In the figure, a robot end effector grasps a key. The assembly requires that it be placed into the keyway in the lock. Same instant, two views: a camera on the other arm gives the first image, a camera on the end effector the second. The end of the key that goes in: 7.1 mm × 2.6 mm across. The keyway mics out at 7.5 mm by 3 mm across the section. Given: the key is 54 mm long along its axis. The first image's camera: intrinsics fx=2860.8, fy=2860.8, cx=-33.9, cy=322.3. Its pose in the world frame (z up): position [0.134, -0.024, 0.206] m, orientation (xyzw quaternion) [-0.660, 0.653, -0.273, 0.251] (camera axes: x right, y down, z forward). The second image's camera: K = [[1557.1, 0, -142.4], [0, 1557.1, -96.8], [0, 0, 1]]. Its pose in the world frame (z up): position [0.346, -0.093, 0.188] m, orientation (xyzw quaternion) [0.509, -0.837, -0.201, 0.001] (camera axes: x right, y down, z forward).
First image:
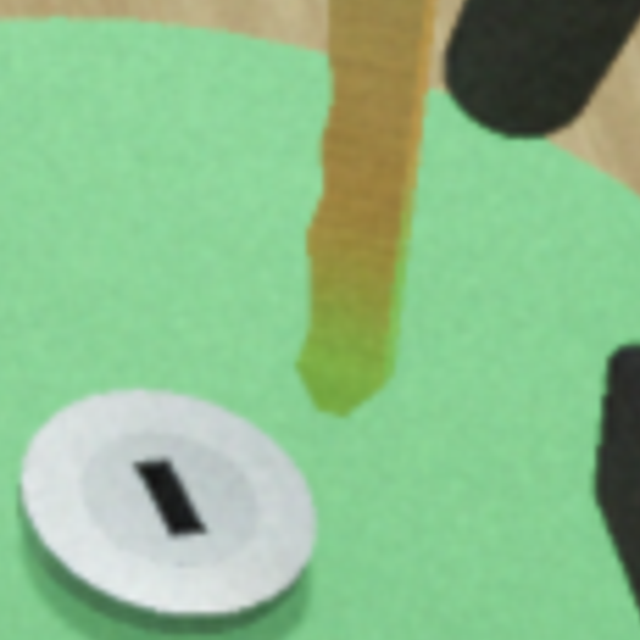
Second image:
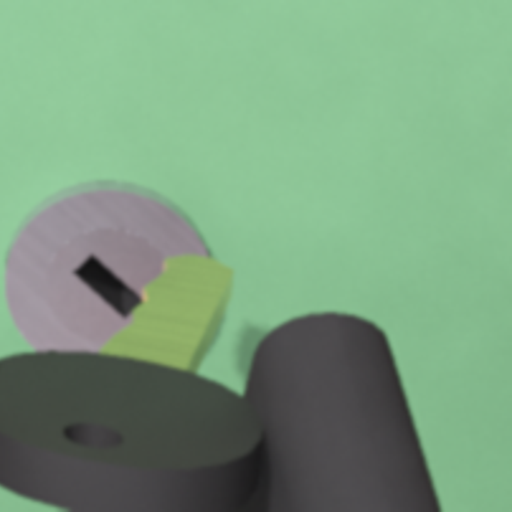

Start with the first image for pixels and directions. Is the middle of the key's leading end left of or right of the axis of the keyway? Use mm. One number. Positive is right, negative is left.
9.2
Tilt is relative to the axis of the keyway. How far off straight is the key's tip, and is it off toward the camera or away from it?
14°, toward the camera
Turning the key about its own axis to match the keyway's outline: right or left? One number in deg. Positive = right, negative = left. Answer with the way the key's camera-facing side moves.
-40
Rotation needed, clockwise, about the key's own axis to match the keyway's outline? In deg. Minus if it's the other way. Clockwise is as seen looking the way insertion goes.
40
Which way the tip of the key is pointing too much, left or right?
It points too much to the right.
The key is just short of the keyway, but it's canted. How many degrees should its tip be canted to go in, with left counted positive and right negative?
+12°
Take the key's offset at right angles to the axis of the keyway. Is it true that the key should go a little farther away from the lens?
No
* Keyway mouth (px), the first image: (169, 497)
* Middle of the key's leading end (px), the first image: (337, 406)
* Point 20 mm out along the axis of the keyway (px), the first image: (233, 298)
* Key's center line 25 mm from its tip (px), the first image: (371, 80)
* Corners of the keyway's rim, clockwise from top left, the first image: (131, 463), (168, 457), (208, 533), (171, 539)
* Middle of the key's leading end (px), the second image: (199, 268)
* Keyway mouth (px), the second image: (108, 286)
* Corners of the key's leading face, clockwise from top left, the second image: (189, 254), (211, 257), (209, 283), (187, 279)
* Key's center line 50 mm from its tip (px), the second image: (91, 460)
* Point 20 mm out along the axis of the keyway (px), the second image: (118, 390)
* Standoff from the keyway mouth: 8.8 mm
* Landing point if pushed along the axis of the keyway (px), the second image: (190, 228)
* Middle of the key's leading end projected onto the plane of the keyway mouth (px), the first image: (306, 490)
